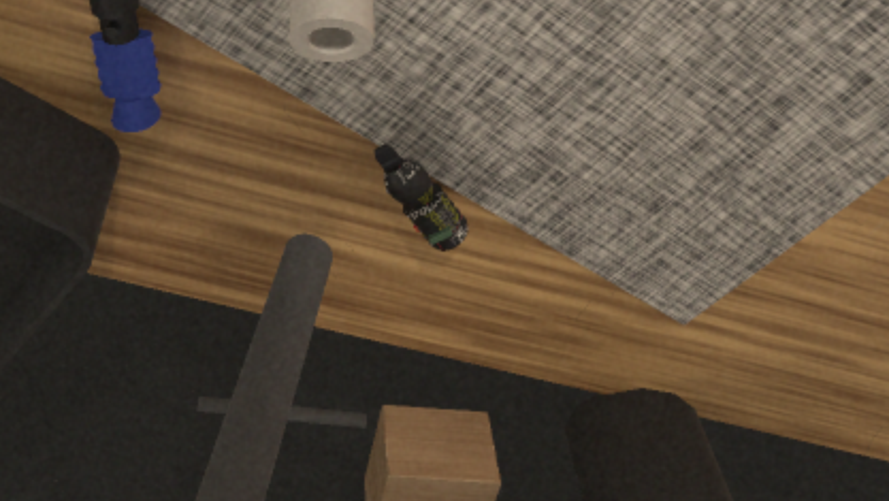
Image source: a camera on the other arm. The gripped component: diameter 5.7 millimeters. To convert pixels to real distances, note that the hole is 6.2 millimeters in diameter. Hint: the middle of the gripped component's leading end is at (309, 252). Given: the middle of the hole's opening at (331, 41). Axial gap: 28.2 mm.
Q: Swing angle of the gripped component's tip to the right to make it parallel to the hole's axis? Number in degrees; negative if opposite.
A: -11.7
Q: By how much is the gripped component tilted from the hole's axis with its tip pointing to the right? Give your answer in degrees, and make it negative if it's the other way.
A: 11.7
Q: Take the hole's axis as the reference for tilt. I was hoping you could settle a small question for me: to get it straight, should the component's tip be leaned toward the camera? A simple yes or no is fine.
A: Yes
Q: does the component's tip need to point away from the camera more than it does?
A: no
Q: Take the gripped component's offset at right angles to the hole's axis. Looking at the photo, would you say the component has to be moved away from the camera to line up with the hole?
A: No
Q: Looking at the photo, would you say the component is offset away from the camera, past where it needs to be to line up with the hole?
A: Yes
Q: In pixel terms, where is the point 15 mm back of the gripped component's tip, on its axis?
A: (275, 359)
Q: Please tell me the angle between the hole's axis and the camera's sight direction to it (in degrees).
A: 59.3
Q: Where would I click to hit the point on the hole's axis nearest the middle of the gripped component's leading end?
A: (327, 250)
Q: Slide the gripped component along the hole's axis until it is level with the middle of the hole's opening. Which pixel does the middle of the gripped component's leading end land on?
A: (315, 44)
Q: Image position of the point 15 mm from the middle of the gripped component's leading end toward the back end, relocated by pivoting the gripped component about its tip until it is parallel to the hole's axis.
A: (304, 394)
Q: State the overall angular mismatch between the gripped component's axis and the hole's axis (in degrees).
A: 29.8
